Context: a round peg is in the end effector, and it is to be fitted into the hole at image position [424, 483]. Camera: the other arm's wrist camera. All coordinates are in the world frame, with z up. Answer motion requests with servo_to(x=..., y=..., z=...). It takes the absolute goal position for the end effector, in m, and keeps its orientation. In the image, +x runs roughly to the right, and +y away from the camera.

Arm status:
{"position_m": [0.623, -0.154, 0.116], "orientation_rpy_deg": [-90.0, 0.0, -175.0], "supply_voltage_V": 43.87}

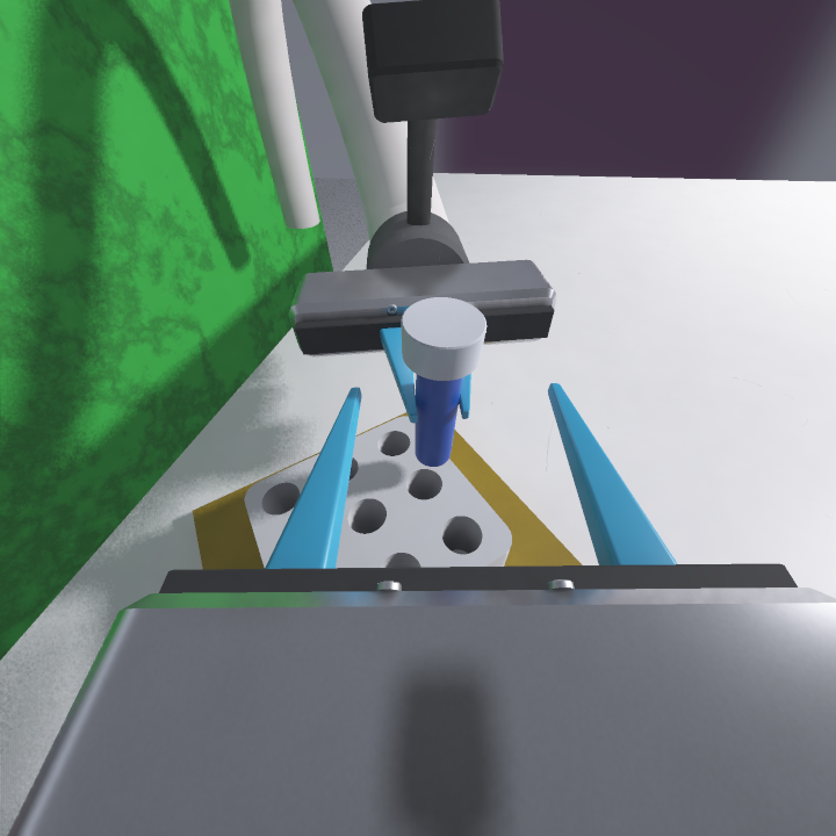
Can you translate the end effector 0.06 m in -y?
servo_to(x=0.623, y=-0.214, z=0.116)
